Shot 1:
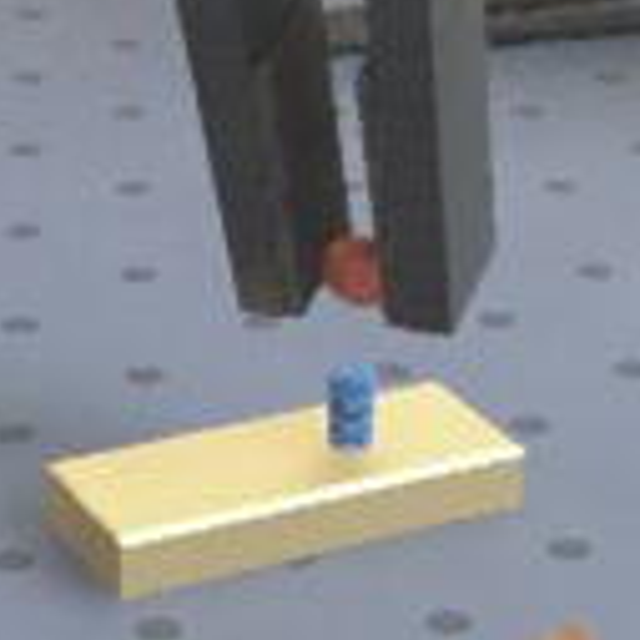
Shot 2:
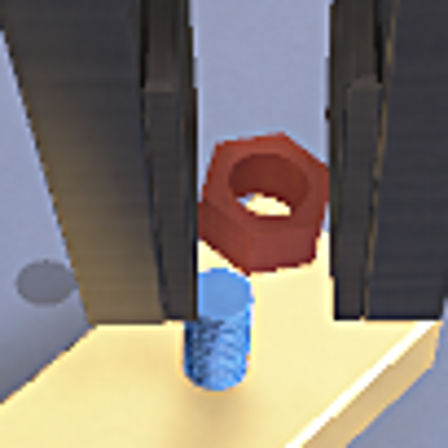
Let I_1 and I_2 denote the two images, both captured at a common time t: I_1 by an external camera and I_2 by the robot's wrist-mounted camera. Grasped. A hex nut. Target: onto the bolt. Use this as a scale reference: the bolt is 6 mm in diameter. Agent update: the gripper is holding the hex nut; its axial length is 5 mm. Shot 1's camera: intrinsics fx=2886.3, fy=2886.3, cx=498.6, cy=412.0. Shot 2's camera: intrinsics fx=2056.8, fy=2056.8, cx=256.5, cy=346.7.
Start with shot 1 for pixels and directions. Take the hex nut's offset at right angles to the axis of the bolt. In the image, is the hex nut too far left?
No
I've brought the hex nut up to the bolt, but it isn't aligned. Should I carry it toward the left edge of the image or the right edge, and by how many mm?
The left edge, 1.6 mm
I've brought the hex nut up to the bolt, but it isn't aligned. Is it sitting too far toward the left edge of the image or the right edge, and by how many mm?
The right edge, 1.6 mm
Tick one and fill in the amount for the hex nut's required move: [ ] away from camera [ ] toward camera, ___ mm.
Away from camera, 3.8 mm
